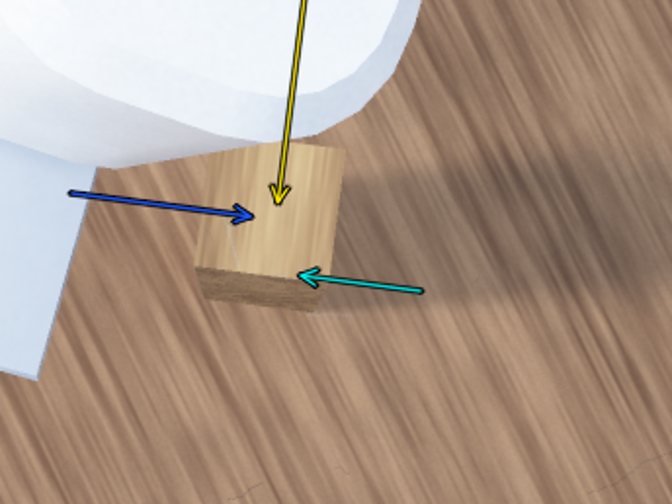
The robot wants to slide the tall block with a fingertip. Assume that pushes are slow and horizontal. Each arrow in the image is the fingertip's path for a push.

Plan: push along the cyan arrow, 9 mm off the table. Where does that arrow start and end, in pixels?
From (421, 291) to (300, 275)

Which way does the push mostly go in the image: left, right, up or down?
left

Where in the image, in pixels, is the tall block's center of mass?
(267, 231)

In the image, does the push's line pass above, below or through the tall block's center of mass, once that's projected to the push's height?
Below it

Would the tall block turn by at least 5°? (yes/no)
yes
